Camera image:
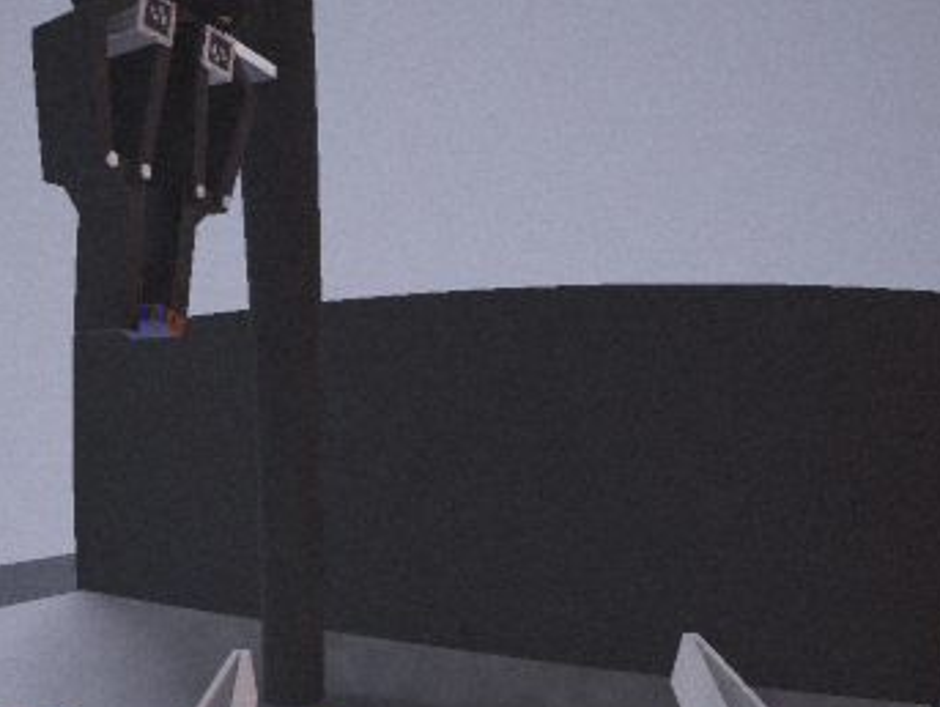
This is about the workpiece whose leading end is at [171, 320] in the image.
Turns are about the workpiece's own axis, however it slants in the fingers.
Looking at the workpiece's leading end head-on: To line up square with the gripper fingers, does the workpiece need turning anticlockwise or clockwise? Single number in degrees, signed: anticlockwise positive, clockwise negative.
14
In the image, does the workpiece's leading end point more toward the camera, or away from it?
Toward
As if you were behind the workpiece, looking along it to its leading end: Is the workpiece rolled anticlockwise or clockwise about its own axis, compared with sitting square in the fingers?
Anticlockwise
